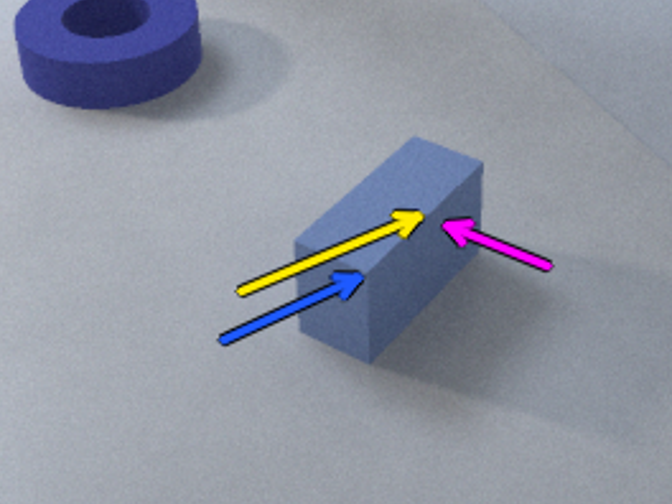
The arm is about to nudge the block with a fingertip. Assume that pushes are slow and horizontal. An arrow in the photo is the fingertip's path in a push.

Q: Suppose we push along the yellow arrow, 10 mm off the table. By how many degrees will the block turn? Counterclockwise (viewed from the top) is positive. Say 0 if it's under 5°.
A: -11

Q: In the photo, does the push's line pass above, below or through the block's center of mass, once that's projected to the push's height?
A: Above it

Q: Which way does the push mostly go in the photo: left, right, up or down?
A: right
